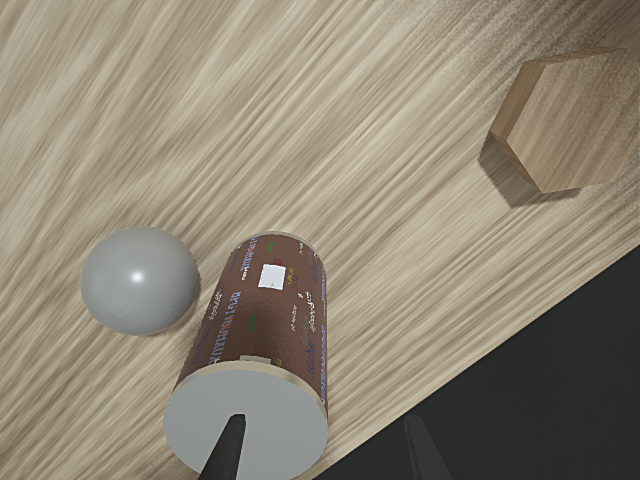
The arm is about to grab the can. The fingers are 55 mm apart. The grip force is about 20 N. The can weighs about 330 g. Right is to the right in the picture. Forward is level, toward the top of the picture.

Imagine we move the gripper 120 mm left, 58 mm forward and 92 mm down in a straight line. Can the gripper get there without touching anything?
Yes.
